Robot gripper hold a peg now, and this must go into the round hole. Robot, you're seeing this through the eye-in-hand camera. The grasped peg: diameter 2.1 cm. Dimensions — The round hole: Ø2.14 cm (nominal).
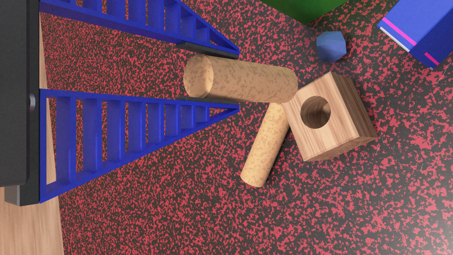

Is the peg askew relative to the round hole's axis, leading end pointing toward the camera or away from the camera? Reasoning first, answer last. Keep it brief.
Leading end at (284, 85)
50 mm back along its center line: (224, 79)
If it were straight, that would be at (230, 72)
The difference has a component of 4.5 px away from the camera
At about 1.52 px/mm, that's 4.5 / 1.52 = 3.0 mm
Its back end leans asin(3.0 / 50) = 3° that way, so its leading end points toward the camera
Answer: Toward
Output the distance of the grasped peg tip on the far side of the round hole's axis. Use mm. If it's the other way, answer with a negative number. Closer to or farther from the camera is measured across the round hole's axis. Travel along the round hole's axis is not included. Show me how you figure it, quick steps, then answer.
Leading end at (284, 85), round hole at (315, 112)
Gap along the axis ≈ 29.4 mm
Pushed straight in, it lands at (307, 91)
Its miss has a component of 12.3 px away from the camera
Scale that way ≈ 1.39 px/mm
Offset = 12.3 / 1.39 = 8.8 mm
Answer: +8.8
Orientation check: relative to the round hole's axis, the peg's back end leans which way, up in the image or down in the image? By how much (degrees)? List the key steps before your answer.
Leading end at (284, 85)
50 mm back along its center line: (224, 79)
If it were straight, that would be at (230, 72)
The difference has a component of 8.6 px down in the image
At about 2.04 px/mm, that's 8.6 / 2.04 = 4.2 mm
Its back end leans asin(4.2 / 50) = 5° that way, so its leading end points up in the image
Answer: Down, 5 deg
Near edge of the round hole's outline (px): (330, 115)
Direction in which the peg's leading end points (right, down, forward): [0.70, -0.03, 0.71]
